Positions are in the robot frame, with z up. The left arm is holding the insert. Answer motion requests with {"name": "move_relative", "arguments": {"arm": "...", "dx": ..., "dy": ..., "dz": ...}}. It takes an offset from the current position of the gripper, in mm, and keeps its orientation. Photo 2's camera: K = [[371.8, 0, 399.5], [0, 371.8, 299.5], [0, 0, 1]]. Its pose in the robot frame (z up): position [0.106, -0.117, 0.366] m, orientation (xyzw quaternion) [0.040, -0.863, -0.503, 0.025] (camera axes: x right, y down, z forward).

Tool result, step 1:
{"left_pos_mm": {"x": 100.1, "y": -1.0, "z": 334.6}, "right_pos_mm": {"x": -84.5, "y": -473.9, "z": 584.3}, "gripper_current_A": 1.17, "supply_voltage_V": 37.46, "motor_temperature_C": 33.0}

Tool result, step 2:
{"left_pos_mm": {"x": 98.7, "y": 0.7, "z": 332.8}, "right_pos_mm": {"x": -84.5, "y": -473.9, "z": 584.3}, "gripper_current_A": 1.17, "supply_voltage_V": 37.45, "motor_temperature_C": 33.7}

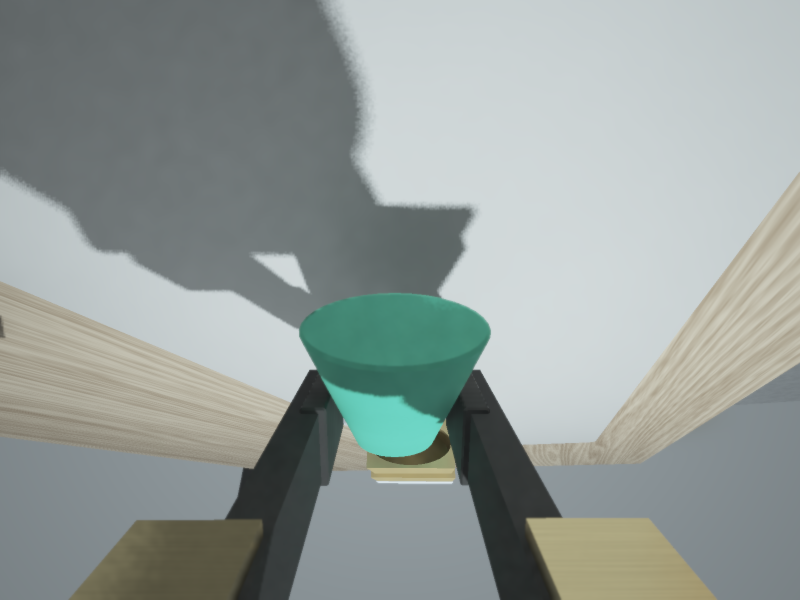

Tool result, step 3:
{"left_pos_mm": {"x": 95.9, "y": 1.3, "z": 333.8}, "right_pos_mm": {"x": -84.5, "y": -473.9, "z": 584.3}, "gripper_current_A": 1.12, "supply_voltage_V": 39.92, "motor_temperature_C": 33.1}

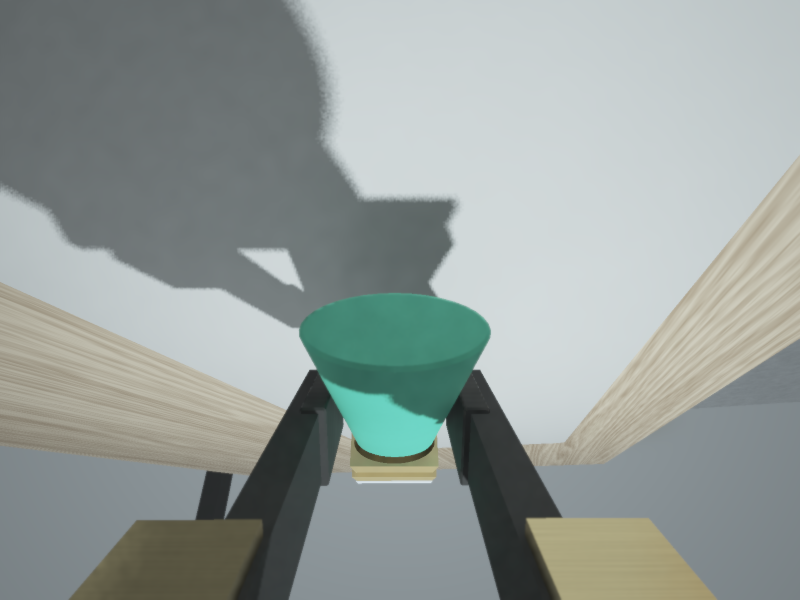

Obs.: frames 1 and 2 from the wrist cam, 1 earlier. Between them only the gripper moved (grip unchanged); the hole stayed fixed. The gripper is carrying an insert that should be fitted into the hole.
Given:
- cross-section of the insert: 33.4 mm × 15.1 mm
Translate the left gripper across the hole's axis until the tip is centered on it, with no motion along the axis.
{"name": "move_relative", "arguments": {"arm": "left", "dx": 0.2, "dy": 0.0, "dz": -0.2}}
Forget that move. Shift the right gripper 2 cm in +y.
{"name": "move_relative", "arguments": {"arm": "right", "dx": 0.0, "dy": 20.0, "dz": 0.0}}
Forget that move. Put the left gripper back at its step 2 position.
{"name": "move_relative", "arguments": {"arm": "left", "dx": 2.8, "dy": -0.6, "dz": -1.0}}
